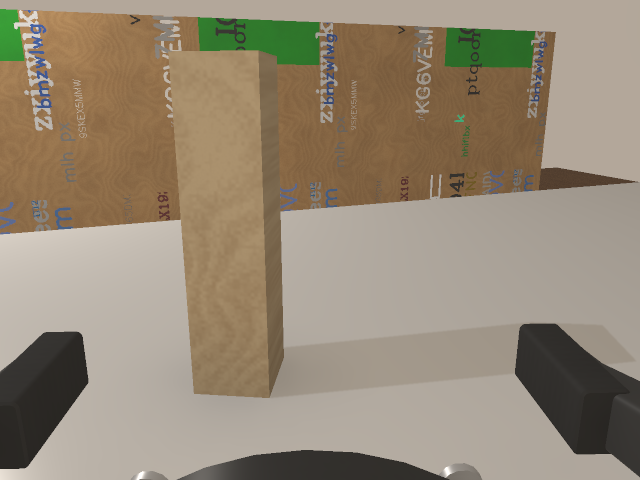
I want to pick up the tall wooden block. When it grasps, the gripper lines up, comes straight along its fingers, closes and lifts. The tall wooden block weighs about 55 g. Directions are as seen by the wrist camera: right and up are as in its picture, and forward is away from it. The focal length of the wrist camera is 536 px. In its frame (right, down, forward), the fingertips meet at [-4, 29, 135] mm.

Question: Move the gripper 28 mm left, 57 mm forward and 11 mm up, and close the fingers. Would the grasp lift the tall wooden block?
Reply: Yes.
